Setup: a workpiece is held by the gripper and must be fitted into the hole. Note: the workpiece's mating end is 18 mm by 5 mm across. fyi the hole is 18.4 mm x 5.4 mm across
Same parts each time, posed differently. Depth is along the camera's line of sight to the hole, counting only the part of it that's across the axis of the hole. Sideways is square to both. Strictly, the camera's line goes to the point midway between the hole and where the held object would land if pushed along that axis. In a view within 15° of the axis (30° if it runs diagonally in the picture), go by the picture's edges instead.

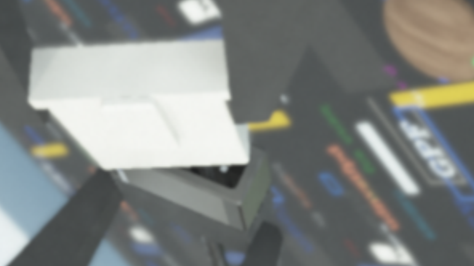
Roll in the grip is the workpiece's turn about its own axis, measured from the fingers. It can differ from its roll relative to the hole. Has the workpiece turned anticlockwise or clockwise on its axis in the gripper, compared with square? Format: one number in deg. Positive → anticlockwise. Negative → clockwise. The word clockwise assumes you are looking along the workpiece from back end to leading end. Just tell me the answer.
0
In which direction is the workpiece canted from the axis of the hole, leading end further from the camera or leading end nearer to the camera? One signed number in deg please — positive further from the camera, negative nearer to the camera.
4
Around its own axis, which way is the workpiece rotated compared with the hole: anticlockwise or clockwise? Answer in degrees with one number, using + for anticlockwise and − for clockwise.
25
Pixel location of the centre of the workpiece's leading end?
(175, 147)
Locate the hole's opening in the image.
(179, 146)
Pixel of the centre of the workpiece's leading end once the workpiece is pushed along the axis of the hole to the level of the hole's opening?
(181, 163)
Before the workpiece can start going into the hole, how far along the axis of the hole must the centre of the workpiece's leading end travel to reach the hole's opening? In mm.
5.3 mm

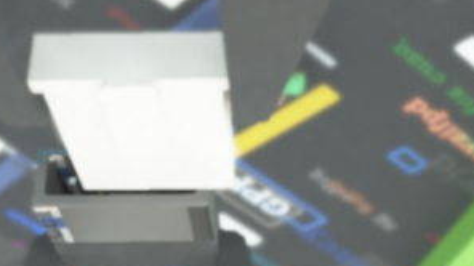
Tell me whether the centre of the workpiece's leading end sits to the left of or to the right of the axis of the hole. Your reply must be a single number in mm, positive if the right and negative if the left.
4.5
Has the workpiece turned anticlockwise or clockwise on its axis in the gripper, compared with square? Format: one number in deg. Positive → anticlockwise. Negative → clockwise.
0
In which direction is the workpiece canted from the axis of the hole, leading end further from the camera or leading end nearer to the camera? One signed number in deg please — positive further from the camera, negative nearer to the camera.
0
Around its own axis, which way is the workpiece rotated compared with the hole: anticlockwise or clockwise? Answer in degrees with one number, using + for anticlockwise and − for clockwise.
0
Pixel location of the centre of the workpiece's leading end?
(159, 171)
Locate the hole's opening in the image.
(121, 174)
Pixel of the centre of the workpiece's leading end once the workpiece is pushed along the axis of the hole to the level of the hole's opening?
(159, 171)
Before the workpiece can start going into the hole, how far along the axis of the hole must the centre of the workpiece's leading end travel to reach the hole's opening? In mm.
0.2 mm

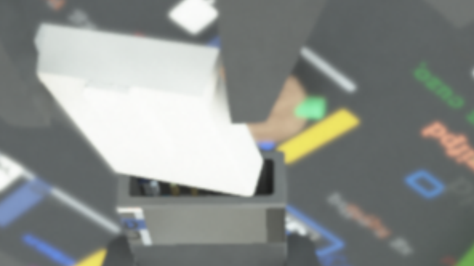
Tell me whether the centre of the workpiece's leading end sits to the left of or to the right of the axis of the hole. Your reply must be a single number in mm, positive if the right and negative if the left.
-1.4
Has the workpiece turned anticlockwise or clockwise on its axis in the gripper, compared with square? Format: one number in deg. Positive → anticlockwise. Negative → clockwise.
-16
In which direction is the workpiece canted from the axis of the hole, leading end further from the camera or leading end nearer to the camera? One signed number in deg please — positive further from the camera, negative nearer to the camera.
2
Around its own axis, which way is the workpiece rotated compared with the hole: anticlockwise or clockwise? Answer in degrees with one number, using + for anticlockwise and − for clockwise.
-16
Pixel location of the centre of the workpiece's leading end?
(188, 165)
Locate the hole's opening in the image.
(202, 177)
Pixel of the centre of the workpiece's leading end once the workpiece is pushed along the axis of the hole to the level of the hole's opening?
(191, 186)
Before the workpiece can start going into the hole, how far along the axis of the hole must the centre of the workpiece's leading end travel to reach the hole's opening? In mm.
5.4 mm

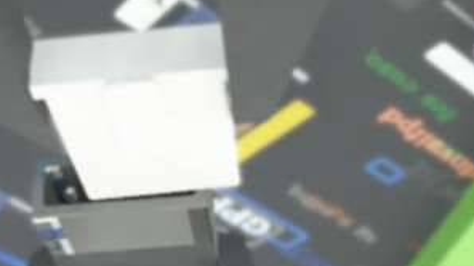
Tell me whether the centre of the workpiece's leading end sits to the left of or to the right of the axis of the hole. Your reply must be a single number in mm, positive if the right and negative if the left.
5.3
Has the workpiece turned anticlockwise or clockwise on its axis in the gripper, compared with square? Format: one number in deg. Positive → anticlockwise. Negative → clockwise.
5
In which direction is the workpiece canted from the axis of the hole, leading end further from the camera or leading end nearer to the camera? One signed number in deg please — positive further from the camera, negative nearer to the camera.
-1
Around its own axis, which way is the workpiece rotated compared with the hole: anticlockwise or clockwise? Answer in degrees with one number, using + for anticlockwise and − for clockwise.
1
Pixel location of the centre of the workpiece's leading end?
(163, 174)
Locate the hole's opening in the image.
(119, 181)
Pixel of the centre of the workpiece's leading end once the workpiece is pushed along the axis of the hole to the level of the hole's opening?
(163, 175)
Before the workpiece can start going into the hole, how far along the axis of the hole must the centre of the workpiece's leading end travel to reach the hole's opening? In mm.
0.3 mm

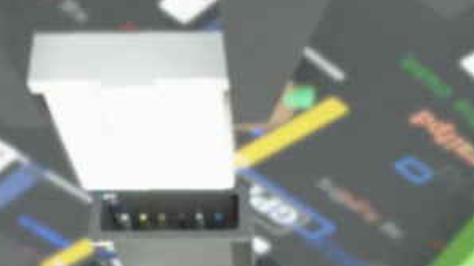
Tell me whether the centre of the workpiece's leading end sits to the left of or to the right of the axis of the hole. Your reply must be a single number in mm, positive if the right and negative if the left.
0.0
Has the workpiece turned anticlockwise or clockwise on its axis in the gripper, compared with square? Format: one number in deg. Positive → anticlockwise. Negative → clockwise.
0
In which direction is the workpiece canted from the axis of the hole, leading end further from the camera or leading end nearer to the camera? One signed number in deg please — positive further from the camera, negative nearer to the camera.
0
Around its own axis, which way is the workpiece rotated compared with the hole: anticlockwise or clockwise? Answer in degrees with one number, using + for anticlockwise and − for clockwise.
0
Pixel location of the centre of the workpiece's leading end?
(159, 171)
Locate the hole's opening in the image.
(170, 212)
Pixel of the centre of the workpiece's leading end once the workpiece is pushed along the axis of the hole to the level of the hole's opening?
(170, 212)
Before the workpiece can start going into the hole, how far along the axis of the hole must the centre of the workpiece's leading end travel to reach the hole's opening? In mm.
12.2 mm
